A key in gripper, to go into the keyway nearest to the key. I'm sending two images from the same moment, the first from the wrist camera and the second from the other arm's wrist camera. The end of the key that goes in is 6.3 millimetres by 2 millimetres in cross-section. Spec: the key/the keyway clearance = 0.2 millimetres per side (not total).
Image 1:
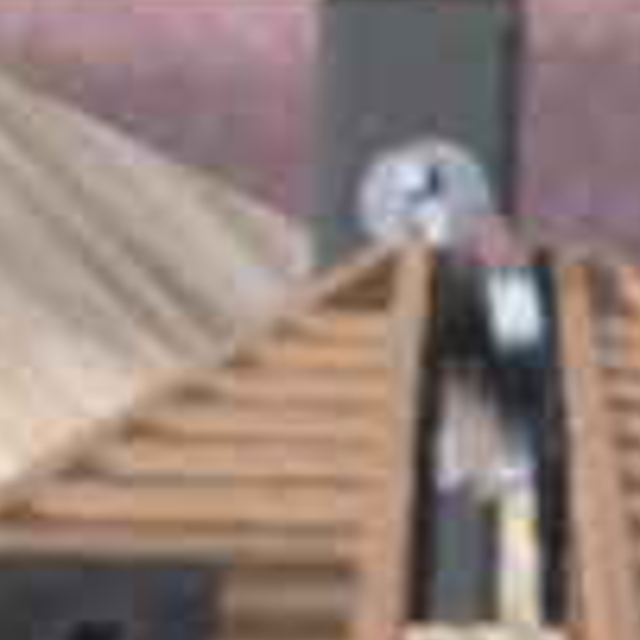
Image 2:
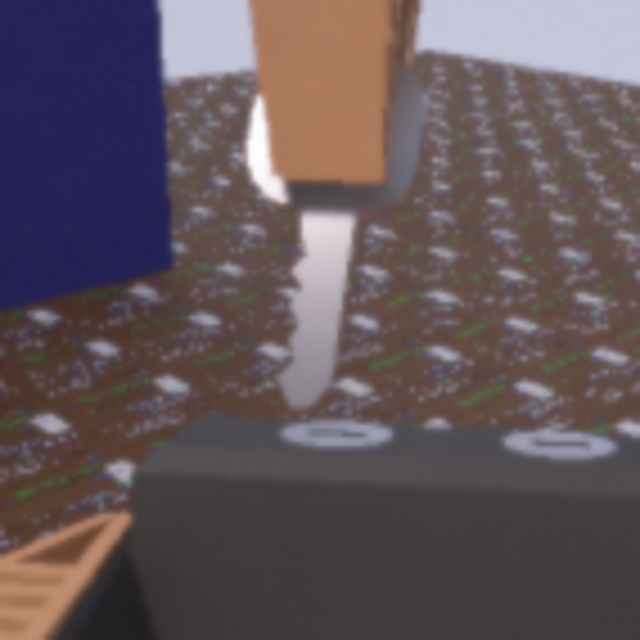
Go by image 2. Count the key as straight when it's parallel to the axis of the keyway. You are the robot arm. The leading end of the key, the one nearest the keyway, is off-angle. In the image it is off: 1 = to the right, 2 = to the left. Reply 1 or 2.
2

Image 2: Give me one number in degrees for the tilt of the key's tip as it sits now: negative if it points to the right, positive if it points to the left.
+6°

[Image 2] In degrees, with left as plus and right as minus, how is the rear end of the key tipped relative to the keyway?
-6°

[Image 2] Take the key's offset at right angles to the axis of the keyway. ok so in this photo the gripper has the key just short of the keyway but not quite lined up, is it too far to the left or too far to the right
too far to the left

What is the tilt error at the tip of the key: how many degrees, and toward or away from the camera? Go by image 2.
13° toward the camera

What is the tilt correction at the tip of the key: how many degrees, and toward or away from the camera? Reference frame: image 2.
13° away from the camera

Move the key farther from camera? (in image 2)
Yes
